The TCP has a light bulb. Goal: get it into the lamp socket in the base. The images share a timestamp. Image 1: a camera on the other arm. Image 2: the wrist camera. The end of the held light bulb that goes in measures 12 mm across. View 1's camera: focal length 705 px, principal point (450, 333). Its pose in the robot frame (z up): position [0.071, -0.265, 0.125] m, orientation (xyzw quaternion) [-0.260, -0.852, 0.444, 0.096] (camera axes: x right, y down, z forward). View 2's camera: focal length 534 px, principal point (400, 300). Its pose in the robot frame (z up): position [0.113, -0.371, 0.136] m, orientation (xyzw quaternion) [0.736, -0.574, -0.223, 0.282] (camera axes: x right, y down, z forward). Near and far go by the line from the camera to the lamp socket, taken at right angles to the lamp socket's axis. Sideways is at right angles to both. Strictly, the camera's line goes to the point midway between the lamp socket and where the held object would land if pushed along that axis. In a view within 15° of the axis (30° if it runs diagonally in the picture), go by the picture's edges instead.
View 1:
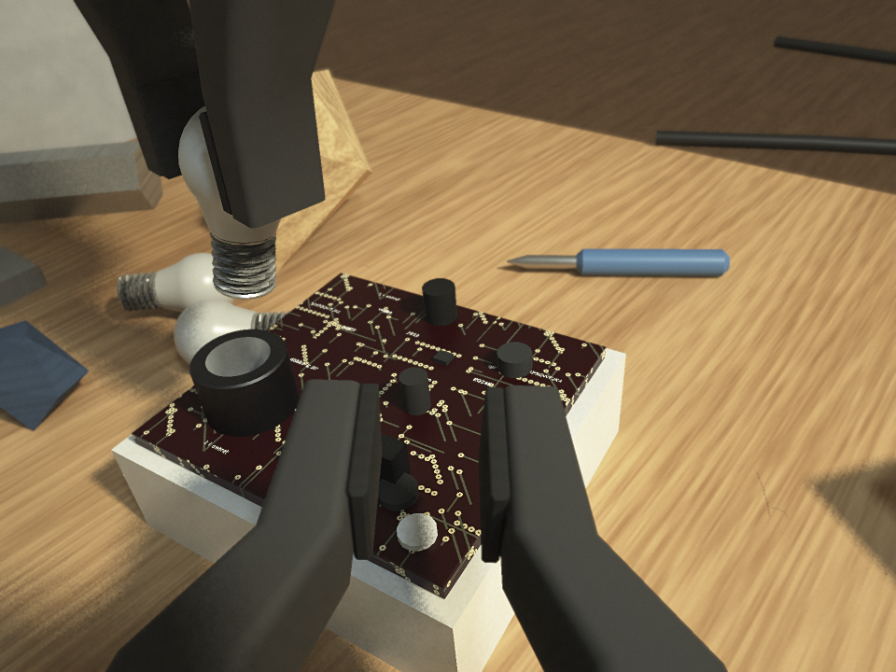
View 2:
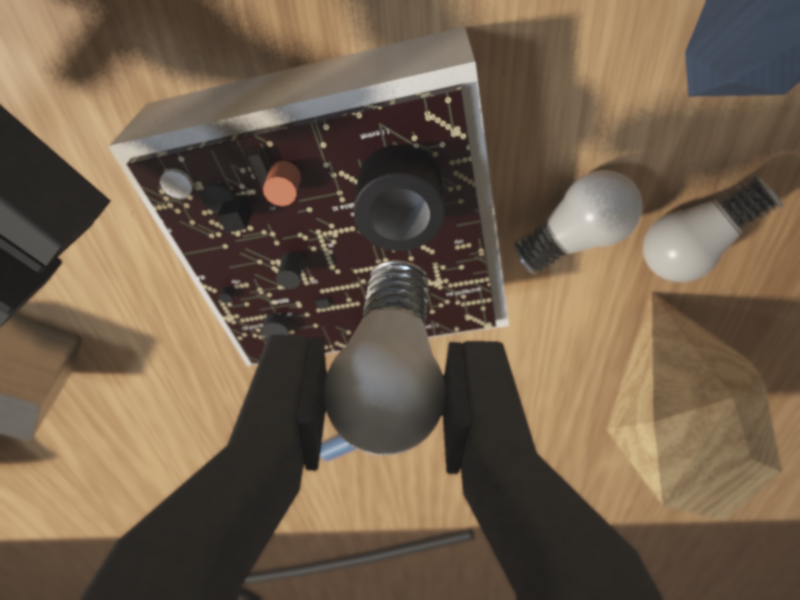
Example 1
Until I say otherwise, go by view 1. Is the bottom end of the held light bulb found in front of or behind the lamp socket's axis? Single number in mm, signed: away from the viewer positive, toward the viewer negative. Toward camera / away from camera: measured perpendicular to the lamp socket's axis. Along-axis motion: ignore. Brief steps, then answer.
View 1: leading end at (245, 285), lamp socket at (238, 356)
View 2: leading end at (399, 278), lamp socket at (399, 215)
Let g be the gap along the axis, d the offset away from view 1's camera, and s the offset to the right in view 1
s ≈ 5.1 mm
In view 1 it looks 12.8 mm out along the axis: 0.82 g + 0.57 d - 0.01 s = 12.8
In view 2 it looks 0.2 mm across the axis (right is positive): 0.92 d - 0.4 s = 0.2
Solving: g = 14.0 mm, d = 2.4 mm
So: 2.4
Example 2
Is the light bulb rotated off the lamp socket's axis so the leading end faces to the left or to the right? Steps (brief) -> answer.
Leading end at (245, 285)
10 mm back along its center line: (243, 238)
If it were straight, that would be at (232, 239)
The difference has a component of 11.4 px to the right
At about 5.56 px/mm, that's 11.4 / 5.56 = 2.1 mm
Its back end leans asin(2.1 / 10) = 12° that way, so its leading end points to the left
So: Left
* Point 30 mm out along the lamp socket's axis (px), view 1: (196, 221)
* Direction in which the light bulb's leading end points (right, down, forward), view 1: [-0.13, 0.84, 0.53]
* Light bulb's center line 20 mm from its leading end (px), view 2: (388, 366)
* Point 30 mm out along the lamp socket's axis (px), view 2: (398, 314)
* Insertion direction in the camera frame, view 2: [0.00, -0.67, 0.74]
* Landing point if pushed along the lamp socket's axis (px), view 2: (399, 237)
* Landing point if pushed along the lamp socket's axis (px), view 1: (261, 342)
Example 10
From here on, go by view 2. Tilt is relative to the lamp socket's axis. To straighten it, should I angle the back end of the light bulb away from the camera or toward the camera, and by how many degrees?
Toward the camera, 11 degrees
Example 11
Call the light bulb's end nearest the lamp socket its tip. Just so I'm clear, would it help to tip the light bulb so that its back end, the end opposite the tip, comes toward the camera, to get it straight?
Yes
